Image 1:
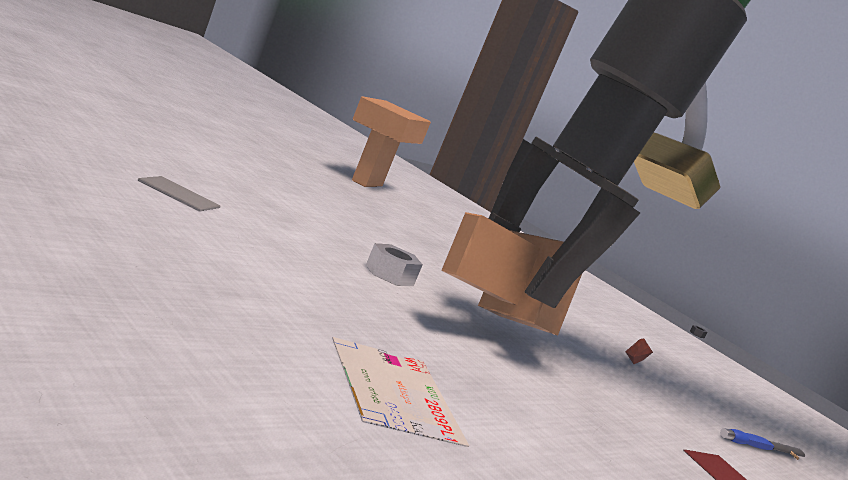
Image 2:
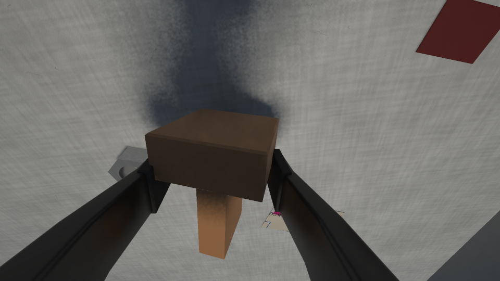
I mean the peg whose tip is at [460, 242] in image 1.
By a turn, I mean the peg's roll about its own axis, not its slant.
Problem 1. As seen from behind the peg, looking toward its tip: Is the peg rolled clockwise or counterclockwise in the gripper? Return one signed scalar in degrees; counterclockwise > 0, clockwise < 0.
-18
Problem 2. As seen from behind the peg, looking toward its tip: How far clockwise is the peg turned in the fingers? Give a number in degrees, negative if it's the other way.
18
